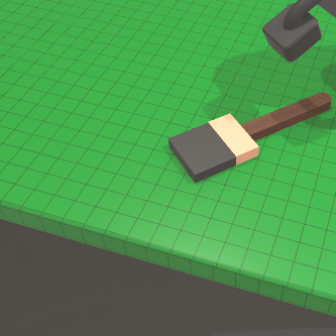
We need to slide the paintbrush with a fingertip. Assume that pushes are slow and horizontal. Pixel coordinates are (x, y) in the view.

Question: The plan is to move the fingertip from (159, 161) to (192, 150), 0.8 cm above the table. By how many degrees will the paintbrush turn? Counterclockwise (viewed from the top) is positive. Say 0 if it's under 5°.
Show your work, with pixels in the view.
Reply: In the view, it goes mostly right.
The center of mass is at (242, 135).
The push's line passes through the center of mass.
Pushing right, through the center of mass, slides it with almost no turn.
Answer: 0
